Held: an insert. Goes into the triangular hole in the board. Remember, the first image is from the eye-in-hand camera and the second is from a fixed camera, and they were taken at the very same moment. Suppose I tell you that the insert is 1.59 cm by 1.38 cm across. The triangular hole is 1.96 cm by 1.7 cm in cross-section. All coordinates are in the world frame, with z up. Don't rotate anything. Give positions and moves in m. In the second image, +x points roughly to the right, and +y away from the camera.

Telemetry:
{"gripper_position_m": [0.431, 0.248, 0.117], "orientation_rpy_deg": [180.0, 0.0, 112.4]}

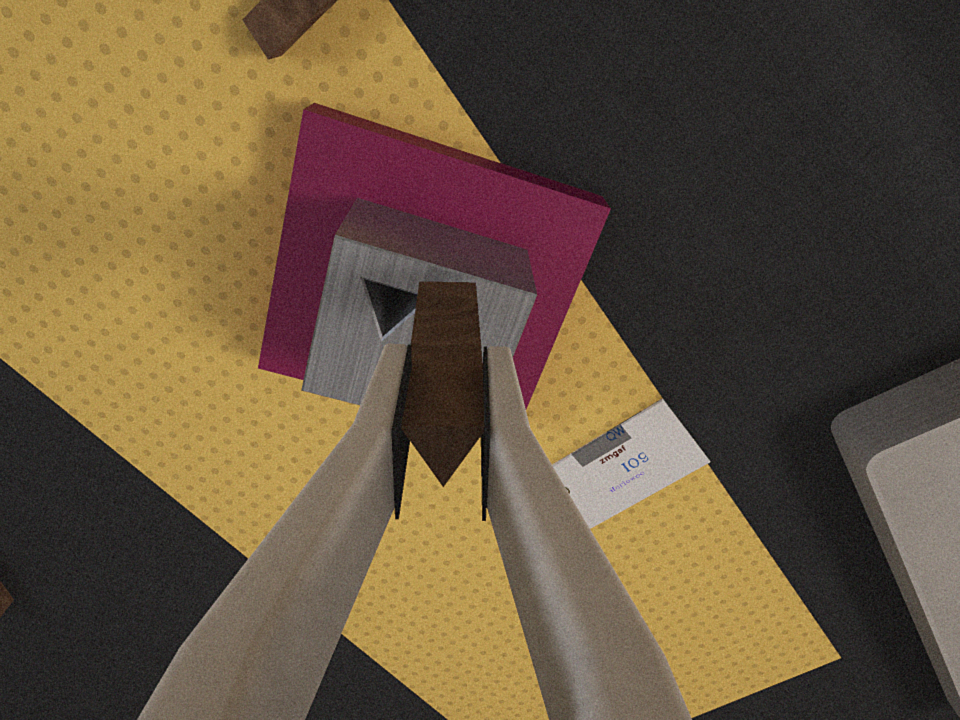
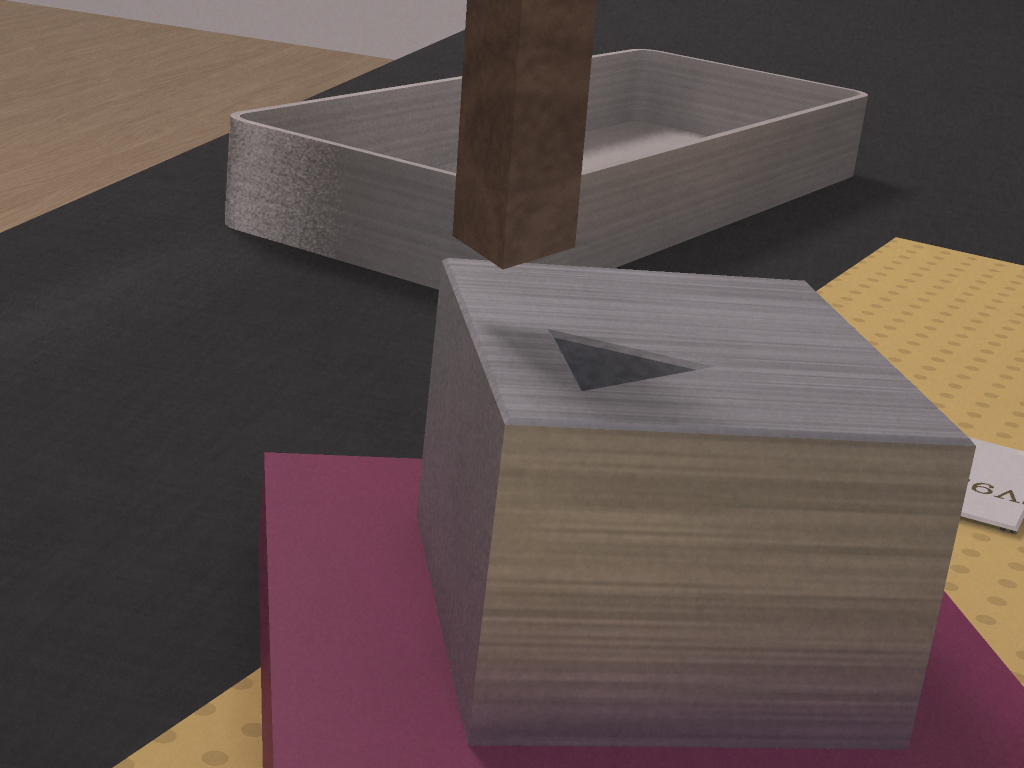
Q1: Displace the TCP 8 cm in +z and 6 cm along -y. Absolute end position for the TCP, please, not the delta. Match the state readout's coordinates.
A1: [0.431, 0.188, 0.197]
